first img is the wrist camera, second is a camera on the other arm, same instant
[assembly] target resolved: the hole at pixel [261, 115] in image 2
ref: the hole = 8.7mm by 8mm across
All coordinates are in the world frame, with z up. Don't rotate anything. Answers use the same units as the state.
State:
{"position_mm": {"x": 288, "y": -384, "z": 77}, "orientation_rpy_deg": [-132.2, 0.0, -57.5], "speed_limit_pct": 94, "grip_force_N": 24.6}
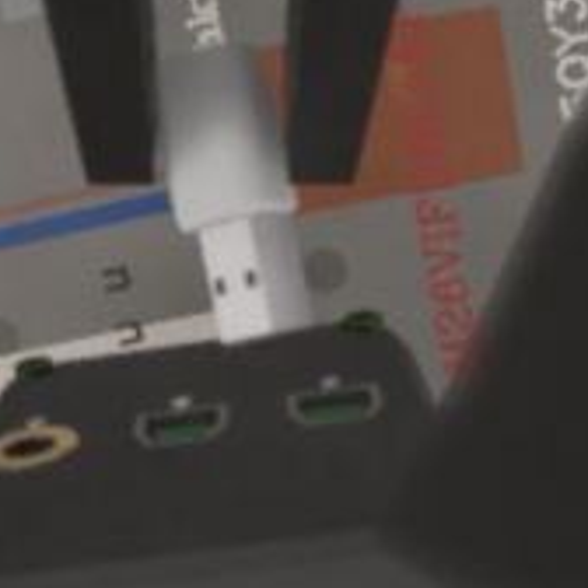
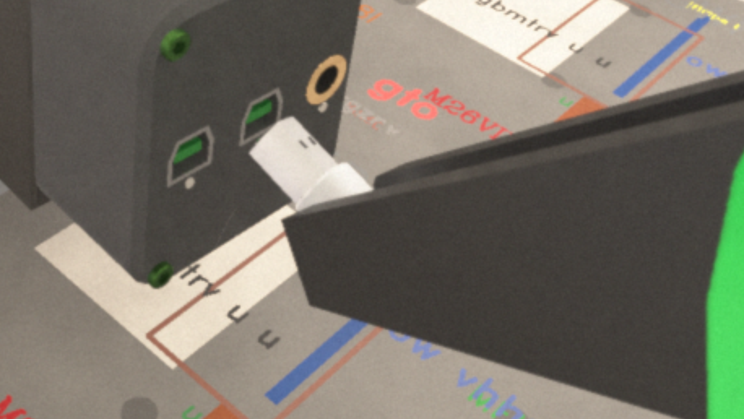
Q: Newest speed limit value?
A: 94%
